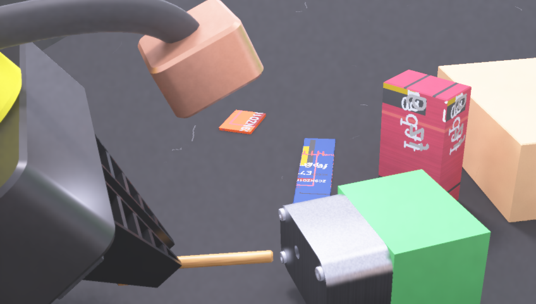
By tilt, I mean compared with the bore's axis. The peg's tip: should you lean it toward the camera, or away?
away
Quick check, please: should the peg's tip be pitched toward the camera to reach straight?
No
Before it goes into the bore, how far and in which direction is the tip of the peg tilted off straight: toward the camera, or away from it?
13° toward the camera
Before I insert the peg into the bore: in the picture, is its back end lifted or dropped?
Lifted
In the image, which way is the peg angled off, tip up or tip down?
Tip down
